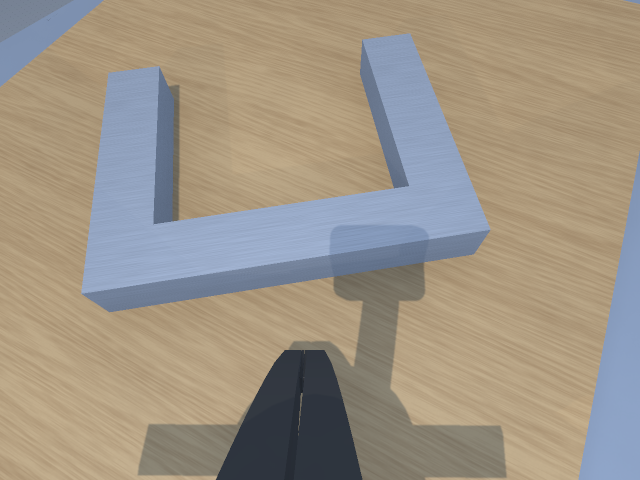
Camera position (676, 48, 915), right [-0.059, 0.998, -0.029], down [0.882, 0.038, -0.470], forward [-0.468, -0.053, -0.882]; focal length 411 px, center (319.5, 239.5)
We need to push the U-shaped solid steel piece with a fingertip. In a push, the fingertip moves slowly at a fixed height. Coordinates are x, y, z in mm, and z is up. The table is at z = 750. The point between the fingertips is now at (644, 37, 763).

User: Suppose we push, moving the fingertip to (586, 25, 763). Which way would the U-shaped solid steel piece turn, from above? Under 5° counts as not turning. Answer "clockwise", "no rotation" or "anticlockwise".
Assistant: no rotation

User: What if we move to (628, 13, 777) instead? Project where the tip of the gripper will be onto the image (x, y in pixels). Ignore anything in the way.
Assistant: (240, 299)

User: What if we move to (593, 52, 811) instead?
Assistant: (357, 163)

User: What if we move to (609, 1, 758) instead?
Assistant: (227, 270)

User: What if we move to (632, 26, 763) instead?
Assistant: (278, 324)
